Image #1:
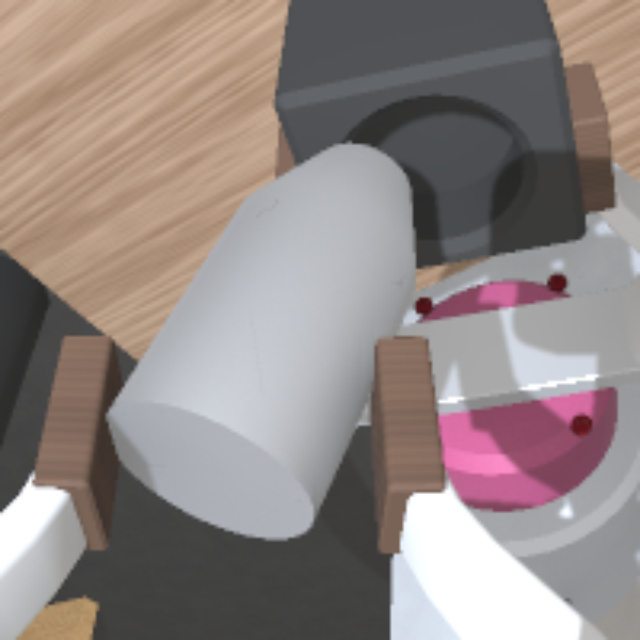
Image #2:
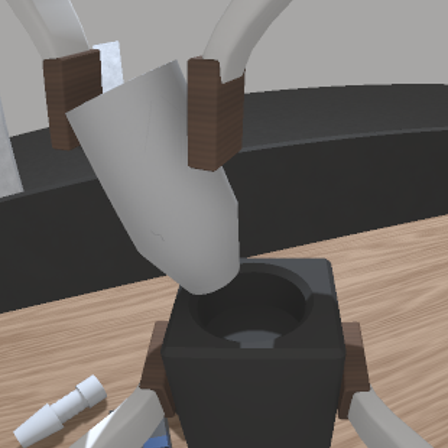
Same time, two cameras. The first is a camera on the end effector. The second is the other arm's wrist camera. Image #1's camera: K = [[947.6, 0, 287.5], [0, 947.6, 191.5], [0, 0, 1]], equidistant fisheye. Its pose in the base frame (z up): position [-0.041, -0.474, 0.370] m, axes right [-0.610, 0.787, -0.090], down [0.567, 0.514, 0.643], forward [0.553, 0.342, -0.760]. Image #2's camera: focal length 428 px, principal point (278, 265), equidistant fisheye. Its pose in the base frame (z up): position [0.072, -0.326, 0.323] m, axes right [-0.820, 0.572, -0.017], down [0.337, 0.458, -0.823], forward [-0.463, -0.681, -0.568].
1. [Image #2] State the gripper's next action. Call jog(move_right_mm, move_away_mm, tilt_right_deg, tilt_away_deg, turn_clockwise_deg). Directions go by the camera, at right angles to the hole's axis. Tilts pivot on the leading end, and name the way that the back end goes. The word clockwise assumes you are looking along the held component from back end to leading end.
jog(9.9, -6.6, 19, -5, 0)

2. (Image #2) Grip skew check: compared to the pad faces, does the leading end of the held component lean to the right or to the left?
right
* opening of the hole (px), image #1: (434, 181)
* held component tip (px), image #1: (362, 183)
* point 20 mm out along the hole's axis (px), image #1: (440, 267)
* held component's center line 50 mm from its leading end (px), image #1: (227, 436)
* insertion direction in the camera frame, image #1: [0.07, -0.64, 0.76]
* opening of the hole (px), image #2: (250, 298)
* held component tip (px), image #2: (212, 275)
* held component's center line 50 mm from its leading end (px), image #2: (130, 107)
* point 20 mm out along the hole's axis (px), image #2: (247, 233)
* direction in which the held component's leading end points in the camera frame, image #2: [0.33, 0.79, 0.51]
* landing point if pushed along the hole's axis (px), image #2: (213, 286)
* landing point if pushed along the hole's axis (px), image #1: (363, 169)
